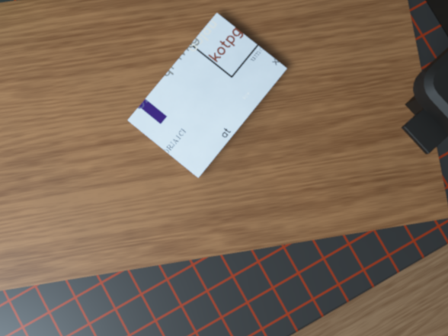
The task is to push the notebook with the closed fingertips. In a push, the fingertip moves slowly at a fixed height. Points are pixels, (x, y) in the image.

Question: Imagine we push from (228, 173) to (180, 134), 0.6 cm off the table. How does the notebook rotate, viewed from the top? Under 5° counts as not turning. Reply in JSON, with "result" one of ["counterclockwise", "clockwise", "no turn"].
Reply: {"result": "clockwise"}
